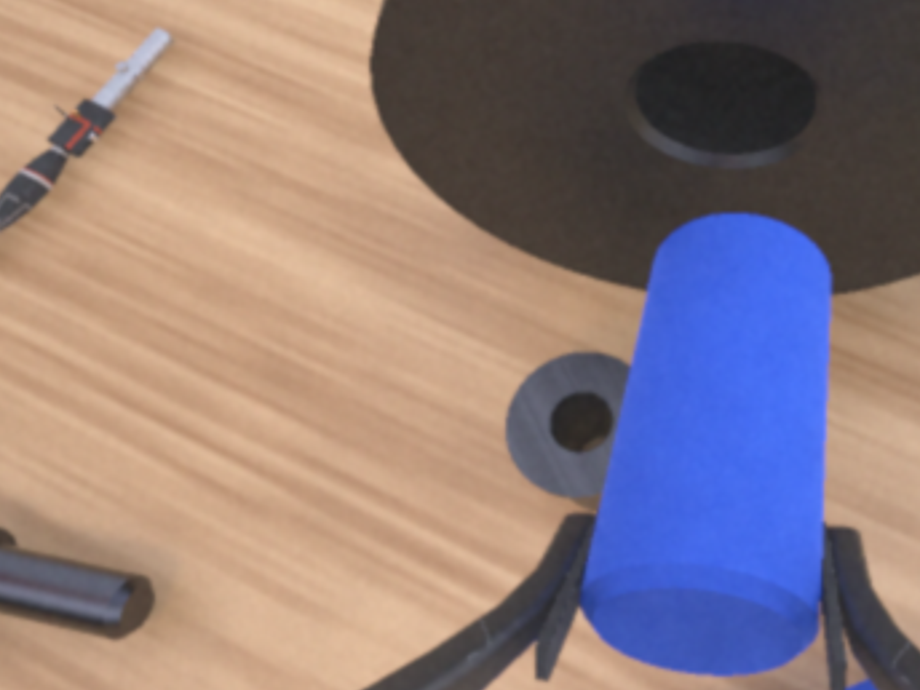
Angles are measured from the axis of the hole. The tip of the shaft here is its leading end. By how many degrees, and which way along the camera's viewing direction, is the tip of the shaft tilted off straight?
18° away from the camera

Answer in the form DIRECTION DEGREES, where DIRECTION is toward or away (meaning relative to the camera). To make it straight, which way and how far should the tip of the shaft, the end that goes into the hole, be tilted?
toward 18

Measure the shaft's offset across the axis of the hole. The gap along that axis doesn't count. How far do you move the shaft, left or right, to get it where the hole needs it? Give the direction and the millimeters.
4.8 mm left

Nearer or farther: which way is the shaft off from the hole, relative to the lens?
Farther

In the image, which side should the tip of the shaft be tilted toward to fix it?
Left

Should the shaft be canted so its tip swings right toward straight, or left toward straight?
Left
